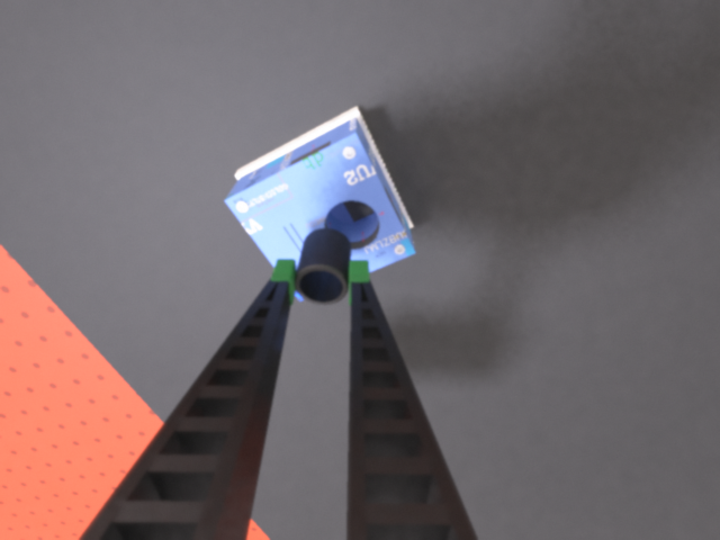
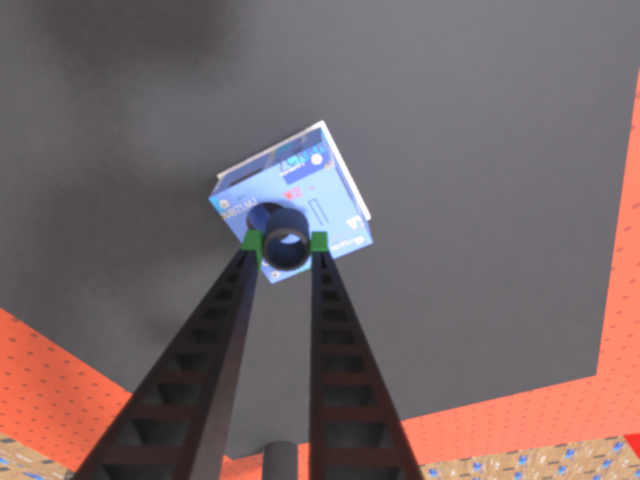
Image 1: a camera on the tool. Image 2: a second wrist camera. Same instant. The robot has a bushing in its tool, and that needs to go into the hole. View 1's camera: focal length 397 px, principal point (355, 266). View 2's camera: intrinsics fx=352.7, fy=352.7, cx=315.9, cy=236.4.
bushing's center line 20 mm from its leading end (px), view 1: (322, 280)

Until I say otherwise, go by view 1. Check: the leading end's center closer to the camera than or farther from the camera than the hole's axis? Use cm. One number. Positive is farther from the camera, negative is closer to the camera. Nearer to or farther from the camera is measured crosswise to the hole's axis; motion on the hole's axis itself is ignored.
0.5
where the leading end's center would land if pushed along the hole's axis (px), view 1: (328, 234)
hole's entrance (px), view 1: (352, 226)

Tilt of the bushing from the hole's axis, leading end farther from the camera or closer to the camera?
closer
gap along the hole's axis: 1.1 cm
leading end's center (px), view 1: (327, 248)
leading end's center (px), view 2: (287, 227)
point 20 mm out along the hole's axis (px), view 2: (264, 245)
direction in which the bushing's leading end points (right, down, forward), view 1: [0.04, -0.64, 0.77]
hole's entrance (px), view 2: (269, 223)

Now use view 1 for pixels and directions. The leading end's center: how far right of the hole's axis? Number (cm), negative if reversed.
-1.0

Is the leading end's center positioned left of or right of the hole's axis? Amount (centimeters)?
left, 1.0 cm
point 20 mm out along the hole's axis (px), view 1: (351, 250)
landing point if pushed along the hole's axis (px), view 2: (289, 215)
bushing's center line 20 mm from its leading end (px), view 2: (286, 247)

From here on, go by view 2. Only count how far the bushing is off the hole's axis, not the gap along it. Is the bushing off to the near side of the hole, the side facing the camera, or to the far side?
near
